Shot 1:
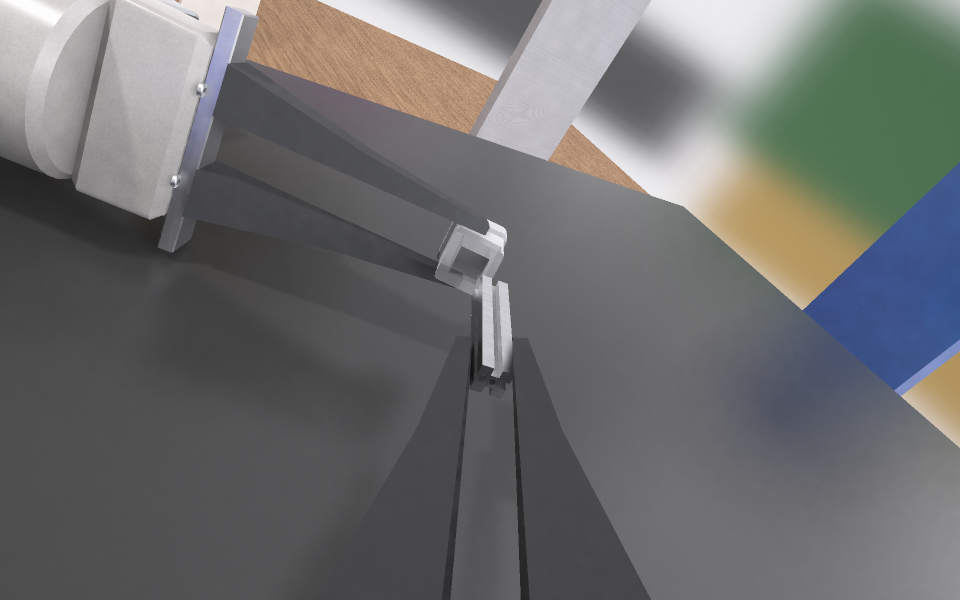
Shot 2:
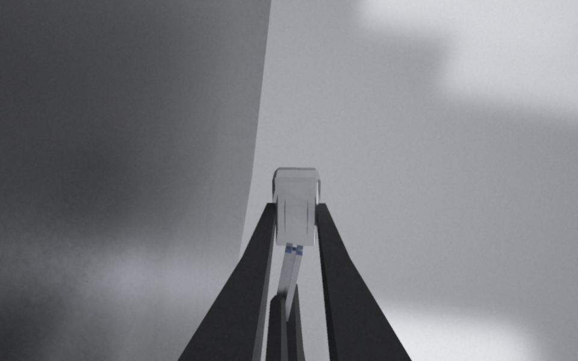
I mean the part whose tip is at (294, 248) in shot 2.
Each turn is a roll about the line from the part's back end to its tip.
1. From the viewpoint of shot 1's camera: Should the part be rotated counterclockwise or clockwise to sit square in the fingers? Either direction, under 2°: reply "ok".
Counterclockwise
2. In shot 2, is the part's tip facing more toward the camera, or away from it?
Toward
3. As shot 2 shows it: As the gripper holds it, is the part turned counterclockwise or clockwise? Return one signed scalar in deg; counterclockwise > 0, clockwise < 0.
22
